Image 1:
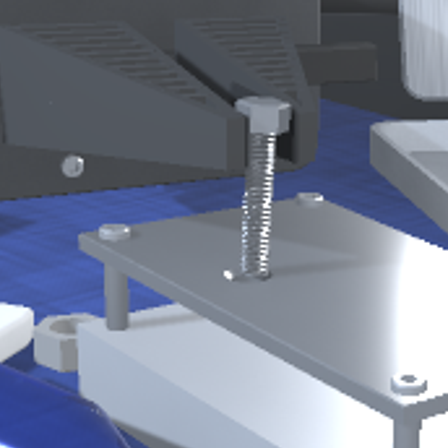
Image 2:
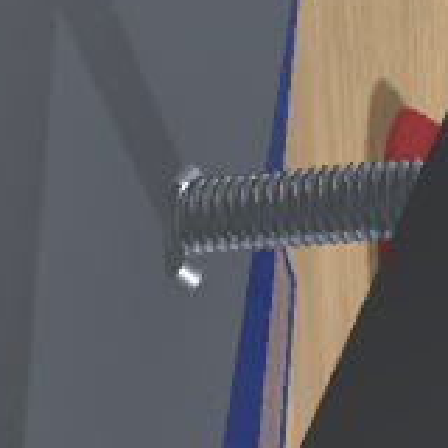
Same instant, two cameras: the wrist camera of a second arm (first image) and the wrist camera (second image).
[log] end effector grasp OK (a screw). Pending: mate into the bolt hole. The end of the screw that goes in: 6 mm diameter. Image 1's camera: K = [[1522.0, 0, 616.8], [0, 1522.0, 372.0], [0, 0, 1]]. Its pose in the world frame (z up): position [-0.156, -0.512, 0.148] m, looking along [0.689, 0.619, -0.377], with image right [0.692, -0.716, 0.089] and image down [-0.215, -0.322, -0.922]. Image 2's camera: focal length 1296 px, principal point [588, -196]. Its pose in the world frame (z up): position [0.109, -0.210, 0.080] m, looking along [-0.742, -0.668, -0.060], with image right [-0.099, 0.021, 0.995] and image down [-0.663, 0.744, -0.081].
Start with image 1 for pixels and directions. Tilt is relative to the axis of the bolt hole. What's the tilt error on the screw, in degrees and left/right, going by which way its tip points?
3° left
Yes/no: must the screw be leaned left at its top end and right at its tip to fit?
yes
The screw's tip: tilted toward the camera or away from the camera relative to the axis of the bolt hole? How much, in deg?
toward, 2°
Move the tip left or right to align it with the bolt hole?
left
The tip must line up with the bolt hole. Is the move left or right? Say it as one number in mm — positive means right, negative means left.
-1.2
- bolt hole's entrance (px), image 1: [248, 274]
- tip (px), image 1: [254, 272]
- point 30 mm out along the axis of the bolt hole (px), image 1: [247, 133]
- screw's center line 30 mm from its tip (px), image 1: [262, 131]
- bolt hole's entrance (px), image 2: [187, 228]
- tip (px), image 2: [187, 217]
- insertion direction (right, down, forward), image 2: [-0.99, 0.08, 0.06]
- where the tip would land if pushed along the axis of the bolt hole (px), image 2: [183, 217]
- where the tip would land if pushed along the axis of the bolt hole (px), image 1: [254, 274]
